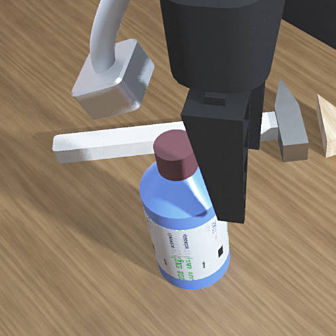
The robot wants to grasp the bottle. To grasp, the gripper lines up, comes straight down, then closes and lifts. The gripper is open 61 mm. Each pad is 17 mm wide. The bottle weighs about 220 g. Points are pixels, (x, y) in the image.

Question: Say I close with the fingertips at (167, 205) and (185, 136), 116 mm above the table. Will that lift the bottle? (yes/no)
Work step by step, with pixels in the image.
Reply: Way in: clear.
The fingers overlap it by 23 mm from their tips.
Width at the pads: 28 mm
Once gripped, the pads press on it head-on.
Weight: about 220 g
Center of mass: (187, 216), 1 mm horizontally from the middle of where it's gripped
The pads can hold that.
Answer: yes
